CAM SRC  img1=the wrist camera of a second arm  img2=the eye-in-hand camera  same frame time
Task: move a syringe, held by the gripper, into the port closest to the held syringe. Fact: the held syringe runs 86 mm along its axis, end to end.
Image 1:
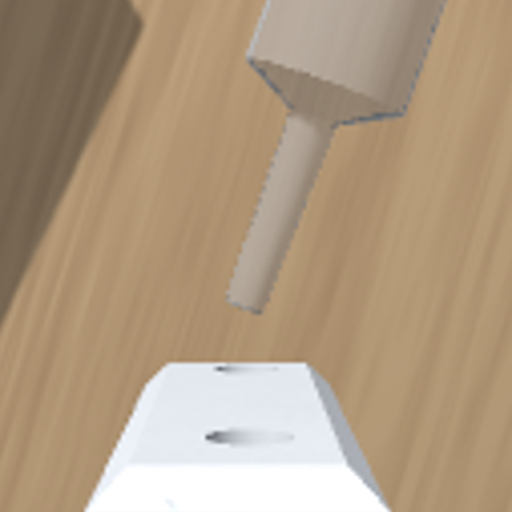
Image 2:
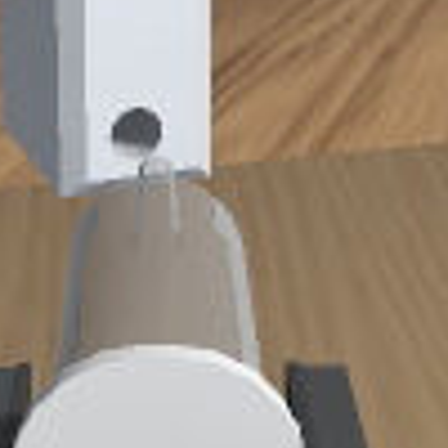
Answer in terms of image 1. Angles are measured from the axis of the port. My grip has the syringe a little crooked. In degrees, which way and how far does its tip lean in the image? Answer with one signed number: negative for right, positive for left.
20°

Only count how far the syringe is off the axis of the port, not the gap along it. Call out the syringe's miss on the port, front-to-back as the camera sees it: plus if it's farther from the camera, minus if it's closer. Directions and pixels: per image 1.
+2.3 mm
